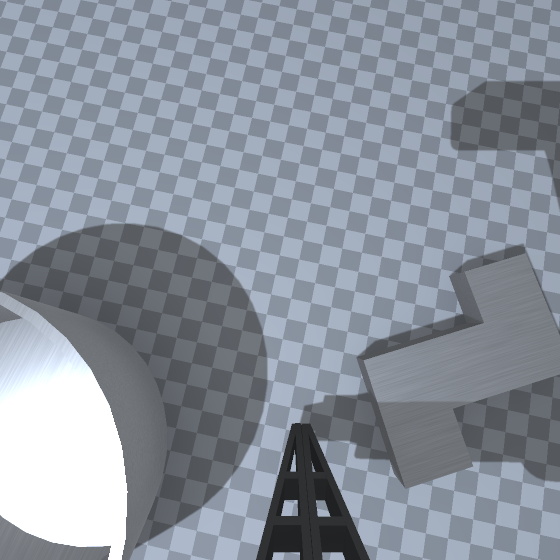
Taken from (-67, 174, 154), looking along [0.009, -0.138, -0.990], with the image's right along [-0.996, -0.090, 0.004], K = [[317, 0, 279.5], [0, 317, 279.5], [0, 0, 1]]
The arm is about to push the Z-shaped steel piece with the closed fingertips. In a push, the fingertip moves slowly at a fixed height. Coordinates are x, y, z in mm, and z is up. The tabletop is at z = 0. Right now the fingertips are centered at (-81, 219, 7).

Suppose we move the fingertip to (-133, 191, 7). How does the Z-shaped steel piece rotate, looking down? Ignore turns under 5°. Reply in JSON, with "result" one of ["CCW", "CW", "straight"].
{"result": "straight"}
